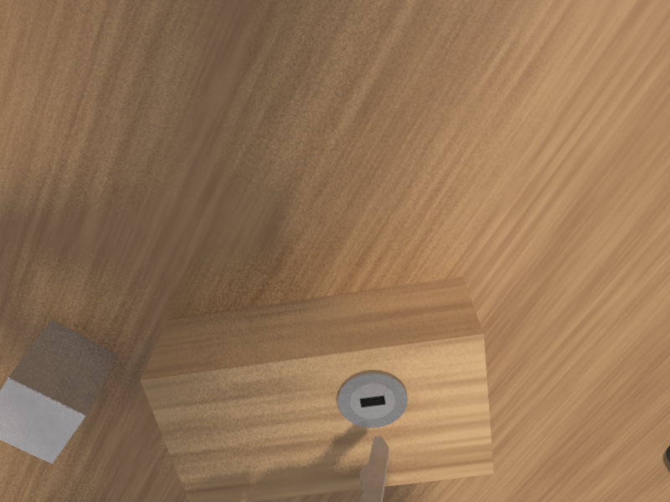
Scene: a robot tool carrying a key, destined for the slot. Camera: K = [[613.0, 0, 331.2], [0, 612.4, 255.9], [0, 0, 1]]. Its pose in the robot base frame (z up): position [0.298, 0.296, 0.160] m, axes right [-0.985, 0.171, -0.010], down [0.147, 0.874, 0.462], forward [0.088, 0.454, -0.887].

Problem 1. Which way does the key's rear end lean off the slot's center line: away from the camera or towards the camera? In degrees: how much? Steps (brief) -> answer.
If it were straight, the key would be seen about 44° from end-on
It's seen about 51° from end-on
Its rear end leans 51 - 44 = 7° away from the camera, so its tip points towards the camera
Final answer: away, 7°

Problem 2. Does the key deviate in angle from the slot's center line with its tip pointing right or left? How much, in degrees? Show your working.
Tip at (378, 439)
10 mm back along its center line: (373, 472)
If it were straight, that would be at (380, 470)
The difference has a component of 8.0 px left
At about 4.17 px/mm, that's 8.0 / 4.17 = 1.9 mm
Its rear end leans asin(1.9 / 10) = 11° that way, so its tip points right
Final answer: right, 11°

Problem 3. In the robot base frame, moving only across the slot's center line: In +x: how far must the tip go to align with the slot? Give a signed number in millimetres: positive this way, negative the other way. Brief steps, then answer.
Move right ≈ -0.8 mm, along [-1.00, 0.08, 0.00]
Move away from the camera ≈ -2.5 mm, along [0.08, 1.00, 0.00]
x: -0.8 × -1.0 + -2.5 × 0.08 = 0.6 mm
Final answer: 0.6

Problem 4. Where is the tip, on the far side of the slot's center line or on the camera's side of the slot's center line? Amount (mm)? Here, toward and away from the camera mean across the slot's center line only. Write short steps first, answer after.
Tip at (378, 439), slot at (372, 401)
Gap along the axis ≈ 11.7 mm
Pushed straight in, it lands at (376, 408)
Its miss has a component of 7.2 px away from the camera
Scale that way ≈ 2.86 px/mm
Offset = 7.2 / 2.86 = 2.5 mm
Final answer: far side, 2.5 mm

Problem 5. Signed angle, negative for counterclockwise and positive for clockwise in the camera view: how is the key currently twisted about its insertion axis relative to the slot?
6°

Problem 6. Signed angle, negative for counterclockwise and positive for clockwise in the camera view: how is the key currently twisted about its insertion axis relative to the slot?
6°

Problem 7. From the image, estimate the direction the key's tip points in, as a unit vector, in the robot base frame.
[-0.20, -0.08, -0.98]

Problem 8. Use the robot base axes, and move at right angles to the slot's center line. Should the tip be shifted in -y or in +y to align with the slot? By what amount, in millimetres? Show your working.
Move right ≈ -0.8 mm, along [-1.00, 0.08, 0.00]
Move away from the camera ≈ -2.5 mm, along [0.08, 1.00, 0.00]
y: -0.8 × 0.08 + -2.5 × 1.0 = -2.6 mm
Final answer: -y, 2.6 mm

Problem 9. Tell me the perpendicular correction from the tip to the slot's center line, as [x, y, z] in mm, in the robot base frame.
[0.5, -2.6, 0.0]
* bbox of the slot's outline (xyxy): [359, 395, 385, 407]
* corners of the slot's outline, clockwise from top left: (359, 398), (384, 395), (385, 404), (361, 407)
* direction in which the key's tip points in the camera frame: [0.19, -0.55, 0.81]
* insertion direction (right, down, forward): [0.01, -0.46, 0.89]
